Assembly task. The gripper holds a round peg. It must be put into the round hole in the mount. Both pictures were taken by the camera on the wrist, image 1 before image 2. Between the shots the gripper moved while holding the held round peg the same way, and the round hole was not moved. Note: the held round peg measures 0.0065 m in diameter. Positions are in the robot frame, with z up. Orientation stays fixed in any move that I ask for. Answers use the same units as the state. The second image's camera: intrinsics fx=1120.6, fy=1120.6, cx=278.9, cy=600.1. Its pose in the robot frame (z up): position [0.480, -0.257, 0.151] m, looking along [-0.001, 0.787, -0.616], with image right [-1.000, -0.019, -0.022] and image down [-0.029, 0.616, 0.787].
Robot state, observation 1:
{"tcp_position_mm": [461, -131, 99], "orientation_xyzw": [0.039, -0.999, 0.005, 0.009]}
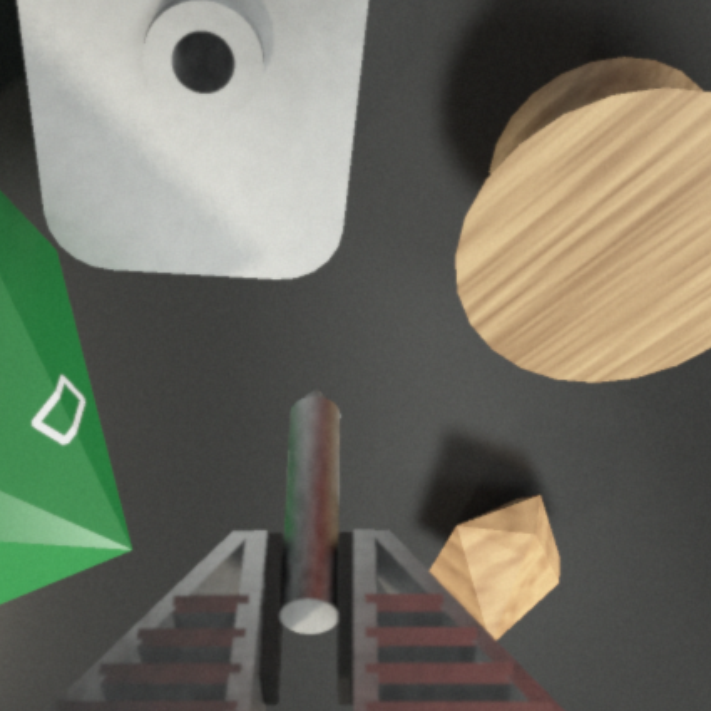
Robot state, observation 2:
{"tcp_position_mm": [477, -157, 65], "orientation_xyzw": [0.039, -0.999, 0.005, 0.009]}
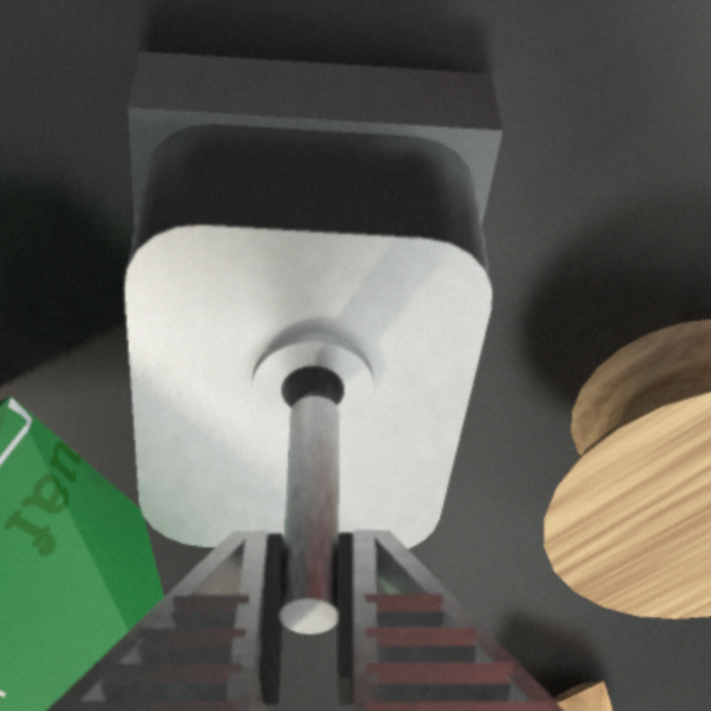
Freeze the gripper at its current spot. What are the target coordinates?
[477, -157, 65]
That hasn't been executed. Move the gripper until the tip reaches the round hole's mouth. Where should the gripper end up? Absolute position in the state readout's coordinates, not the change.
[477, -158, 65]
